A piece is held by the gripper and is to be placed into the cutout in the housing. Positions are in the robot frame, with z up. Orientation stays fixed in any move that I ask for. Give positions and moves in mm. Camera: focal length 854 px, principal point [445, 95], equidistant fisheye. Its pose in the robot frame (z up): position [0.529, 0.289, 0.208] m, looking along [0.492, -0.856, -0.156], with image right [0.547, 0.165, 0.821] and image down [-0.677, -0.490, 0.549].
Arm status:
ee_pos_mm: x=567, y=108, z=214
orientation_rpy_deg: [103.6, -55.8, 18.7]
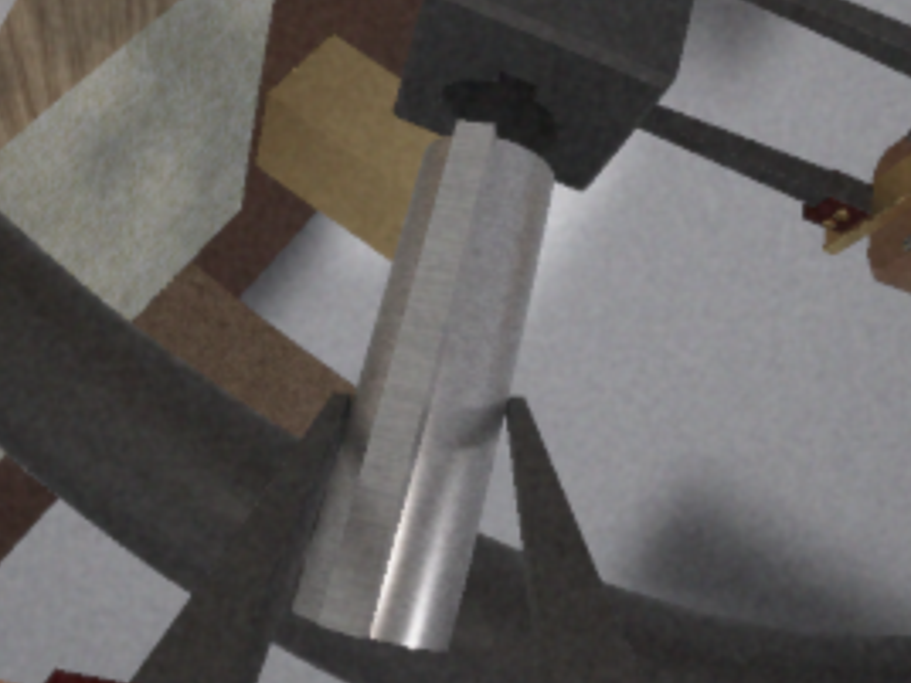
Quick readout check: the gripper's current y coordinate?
108 mm
